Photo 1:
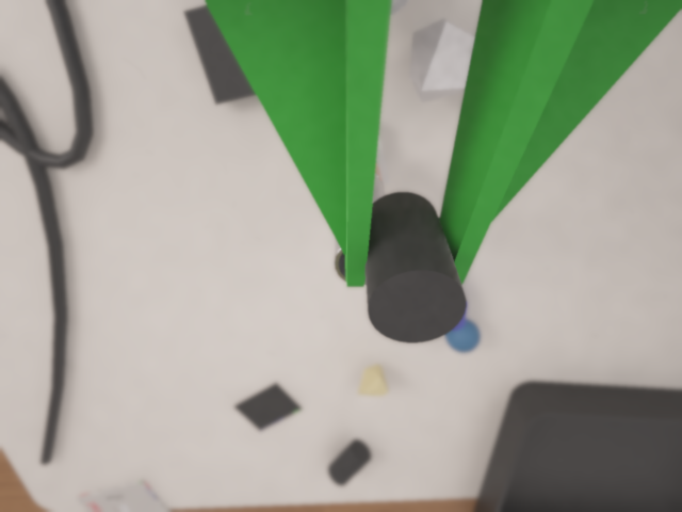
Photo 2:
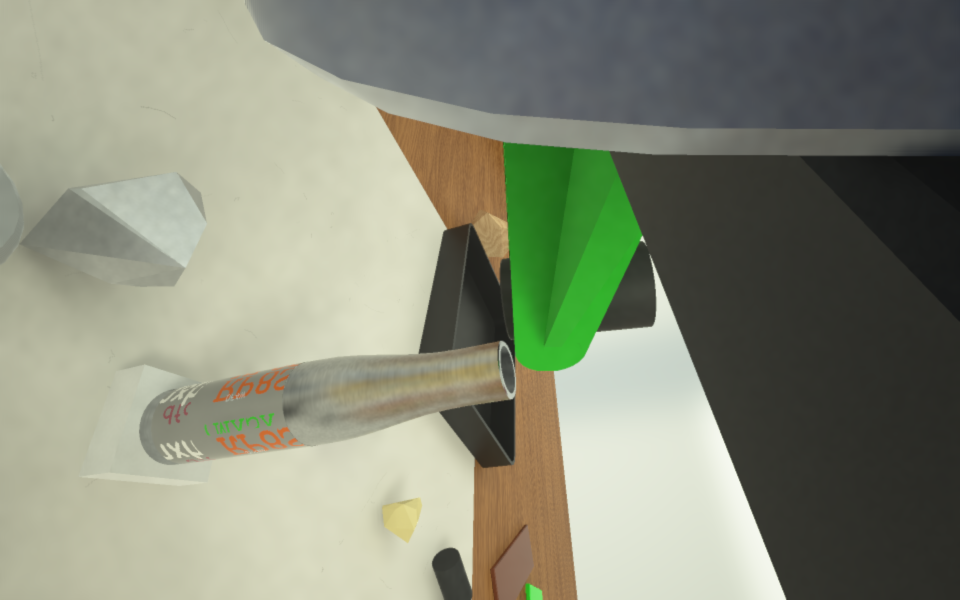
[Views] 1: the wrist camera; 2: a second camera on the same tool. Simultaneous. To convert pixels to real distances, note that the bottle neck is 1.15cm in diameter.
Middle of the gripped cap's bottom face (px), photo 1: (400, 224)
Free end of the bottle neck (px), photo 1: (359, 264)
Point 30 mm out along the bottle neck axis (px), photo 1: (363, 351)
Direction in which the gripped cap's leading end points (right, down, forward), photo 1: [0.01, -0.57, 0.82]
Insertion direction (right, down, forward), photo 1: [0.02, -0.44, 0.90]
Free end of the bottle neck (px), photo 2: (507, 369)
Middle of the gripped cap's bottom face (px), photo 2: (506, 299)
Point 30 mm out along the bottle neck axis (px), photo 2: (668, 342)
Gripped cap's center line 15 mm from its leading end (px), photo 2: (586, 290)
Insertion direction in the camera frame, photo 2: [-0.94, 0.21, 0.28]
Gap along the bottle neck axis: 0.3 cm
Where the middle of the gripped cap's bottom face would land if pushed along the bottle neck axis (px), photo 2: (490, 303)
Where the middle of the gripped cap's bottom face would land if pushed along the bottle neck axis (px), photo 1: (398, 218)

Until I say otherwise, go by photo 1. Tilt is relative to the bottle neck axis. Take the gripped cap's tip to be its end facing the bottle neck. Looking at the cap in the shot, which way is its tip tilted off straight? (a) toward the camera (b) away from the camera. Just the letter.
a

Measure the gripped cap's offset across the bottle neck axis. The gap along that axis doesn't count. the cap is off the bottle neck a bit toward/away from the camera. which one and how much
toward, 10 mm

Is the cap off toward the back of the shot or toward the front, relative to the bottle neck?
Toward the front

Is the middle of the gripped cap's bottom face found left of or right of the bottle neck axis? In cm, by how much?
1.0 cm right

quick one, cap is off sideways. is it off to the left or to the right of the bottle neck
to the right

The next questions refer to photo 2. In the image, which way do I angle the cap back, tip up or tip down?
Tip down

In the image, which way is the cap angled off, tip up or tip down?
Tip up
